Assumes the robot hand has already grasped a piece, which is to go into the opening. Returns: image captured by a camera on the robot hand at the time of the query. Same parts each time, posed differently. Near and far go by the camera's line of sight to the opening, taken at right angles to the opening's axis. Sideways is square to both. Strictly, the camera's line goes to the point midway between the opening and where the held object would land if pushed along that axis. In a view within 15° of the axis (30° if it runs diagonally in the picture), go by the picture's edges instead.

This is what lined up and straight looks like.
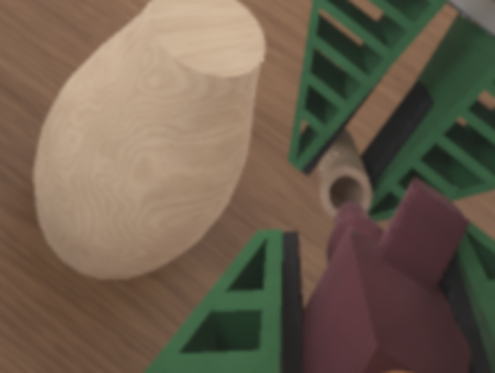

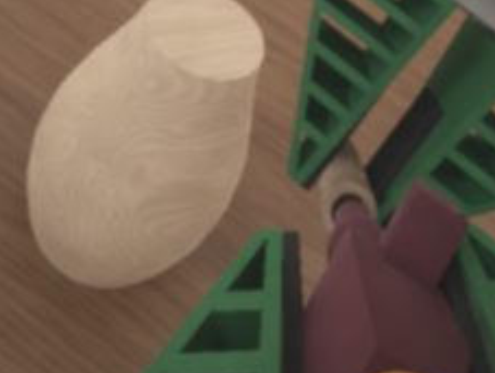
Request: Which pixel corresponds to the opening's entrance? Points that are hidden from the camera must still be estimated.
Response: (349, 212)

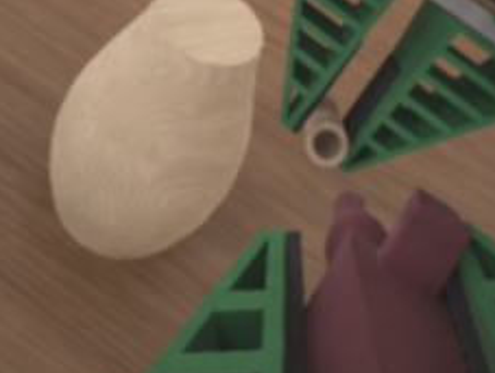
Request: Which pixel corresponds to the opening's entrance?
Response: (326, 144)

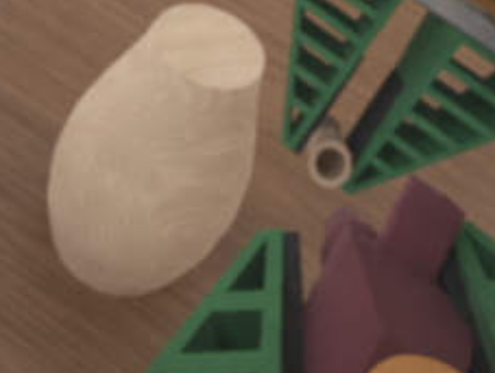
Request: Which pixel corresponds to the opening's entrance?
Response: (330, 163)

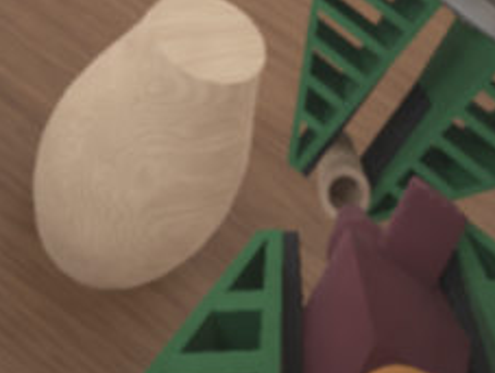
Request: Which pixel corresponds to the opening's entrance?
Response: (344, 194)

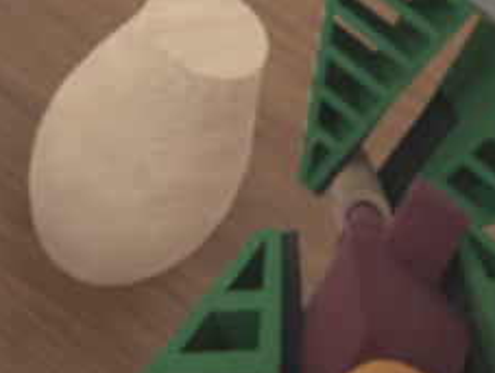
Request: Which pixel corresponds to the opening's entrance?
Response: (364, 221)

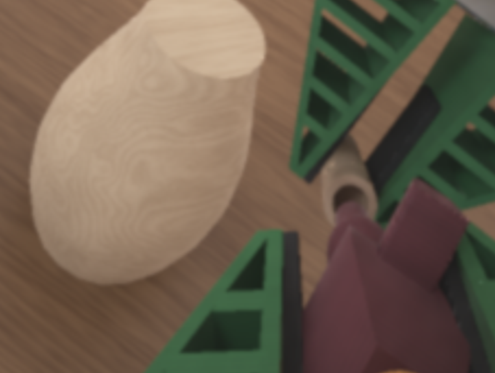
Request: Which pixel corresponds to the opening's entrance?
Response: (350, 204)

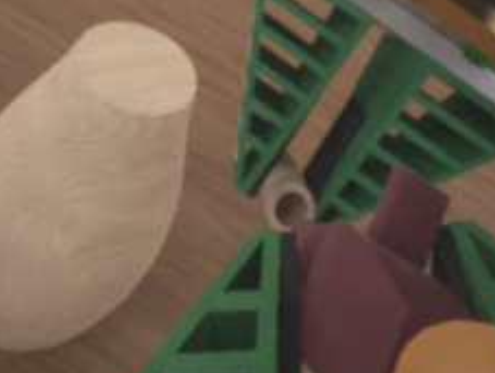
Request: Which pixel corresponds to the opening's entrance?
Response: (291, 209)
